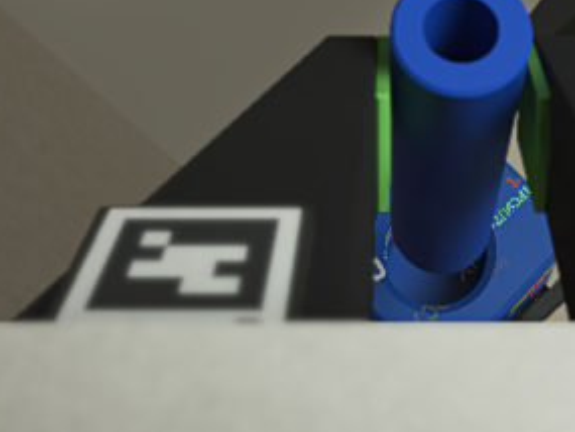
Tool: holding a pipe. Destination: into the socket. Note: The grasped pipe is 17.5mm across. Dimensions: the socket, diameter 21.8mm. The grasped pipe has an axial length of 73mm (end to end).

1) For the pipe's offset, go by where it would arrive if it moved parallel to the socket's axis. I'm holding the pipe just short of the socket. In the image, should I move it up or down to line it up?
up
